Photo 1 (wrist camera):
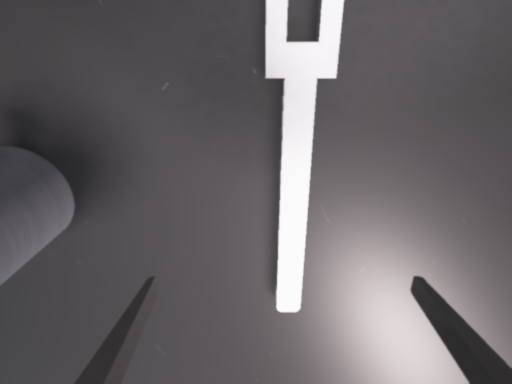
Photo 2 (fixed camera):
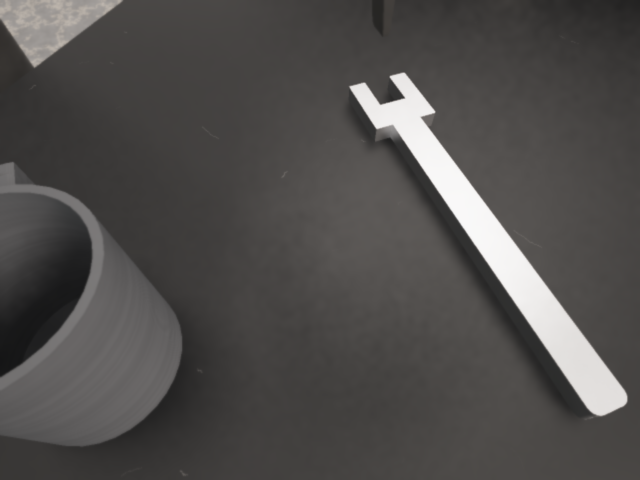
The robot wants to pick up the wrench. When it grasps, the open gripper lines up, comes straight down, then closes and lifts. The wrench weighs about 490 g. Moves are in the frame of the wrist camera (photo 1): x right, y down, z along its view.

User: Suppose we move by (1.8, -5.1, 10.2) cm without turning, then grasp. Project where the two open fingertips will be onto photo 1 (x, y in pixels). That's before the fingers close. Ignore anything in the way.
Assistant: (230, 167) and (362, 167)

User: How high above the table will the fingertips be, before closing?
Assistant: 0.9 cm

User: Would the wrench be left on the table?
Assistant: No
